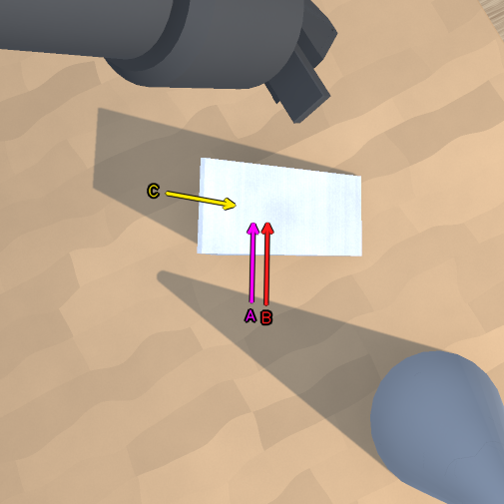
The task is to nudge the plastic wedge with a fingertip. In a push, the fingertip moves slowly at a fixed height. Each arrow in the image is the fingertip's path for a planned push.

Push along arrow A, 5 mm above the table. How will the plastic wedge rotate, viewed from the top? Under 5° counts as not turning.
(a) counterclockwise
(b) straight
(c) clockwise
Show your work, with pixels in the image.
The push goes from (251, 301) to (253, 224).
In the image, it goes mostly up.
The center of mass is at (266, 212).
The push's line passes left of the center of mass.
Pushing up, left of the center of mass, turns it clockwise.
Answer: c
